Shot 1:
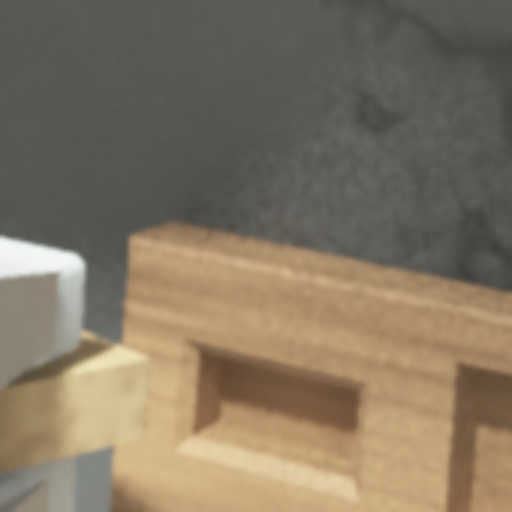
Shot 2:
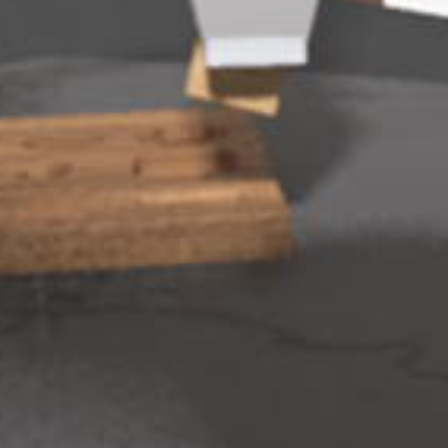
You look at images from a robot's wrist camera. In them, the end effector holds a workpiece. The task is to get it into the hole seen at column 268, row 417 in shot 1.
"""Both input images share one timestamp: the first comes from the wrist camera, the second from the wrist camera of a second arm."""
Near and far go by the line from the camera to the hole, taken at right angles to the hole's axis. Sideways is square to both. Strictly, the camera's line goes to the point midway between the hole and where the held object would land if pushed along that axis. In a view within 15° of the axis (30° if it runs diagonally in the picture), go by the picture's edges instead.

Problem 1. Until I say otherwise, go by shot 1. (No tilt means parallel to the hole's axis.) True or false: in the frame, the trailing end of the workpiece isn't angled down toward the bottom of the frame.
True
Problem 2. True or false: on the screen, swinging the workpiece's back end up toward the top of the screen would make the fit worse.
True
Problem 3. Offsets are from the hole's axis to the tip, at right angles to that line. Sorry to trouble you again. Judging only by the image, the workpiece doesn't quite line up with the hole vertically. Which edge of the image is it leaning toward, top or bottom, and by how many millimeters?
Top, 12.0 mm
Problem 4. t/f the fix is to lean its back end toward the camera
true
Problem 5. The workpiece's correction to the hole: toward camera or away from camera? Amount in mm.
Toward camera, 2.0 mm.
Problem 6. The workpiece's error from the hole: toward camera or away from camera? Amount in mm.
Away from camera, 2.0 mm.
